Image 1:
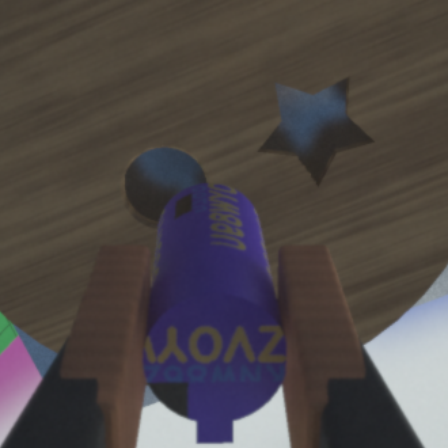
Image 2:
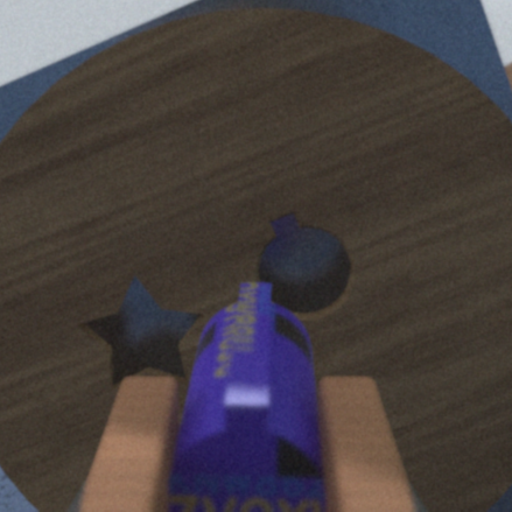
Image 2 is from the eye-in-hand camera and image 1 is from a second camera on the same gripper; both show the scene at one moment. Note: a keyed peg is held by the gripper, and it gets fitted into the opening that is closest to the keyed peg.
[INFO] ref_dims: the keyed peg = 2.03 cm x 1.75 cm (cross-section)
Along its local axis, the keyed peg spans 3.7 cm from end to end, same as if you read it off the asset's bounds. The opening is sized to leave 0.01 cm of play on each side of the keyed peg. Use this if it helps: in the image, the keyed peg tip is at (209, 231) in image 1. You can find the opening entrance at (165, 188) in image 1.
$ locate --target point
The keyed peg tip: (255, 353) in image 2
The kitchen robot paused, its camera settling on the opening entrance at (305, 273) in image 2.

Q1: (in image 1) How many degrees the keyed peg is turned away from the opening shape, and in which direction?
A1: 24° clockwise

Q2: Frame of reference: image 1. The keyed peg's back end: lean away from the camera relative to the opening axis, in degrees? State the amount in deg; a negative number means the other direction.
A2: -1

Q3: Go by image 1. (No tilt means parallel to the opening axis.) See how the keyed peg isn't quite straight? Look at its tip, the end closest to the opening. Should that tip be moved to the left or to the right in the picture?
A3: Right

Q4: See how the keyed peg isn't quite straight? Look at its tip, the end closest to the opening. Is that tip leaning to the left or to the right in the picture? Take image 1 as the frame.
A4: Left

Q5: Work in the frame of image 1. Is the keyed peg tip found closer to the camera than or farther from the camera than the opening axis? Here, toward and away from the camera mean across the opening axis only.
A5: closer

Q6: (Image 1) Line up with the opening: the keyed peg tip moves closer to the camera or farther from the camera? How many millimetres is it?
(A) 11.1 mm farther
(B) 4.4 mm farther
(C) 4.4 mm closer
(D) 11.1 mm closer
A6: B
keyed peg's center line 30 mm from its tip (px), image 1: (214, 328)
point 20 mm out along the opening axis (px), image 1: (157, 229)
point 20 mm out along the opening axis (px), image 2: (313, 313)
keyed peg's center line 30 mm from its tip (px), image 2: (247, 464)
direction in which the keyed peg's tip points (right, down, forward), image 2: [0.03, -0.24, 0.97]
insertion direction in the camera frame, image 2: [0.00, -0.23, 0.97]
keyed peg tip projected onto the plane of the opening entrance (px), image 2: (254, 290)
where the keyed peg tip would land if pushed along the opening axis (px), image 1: (210, 173)
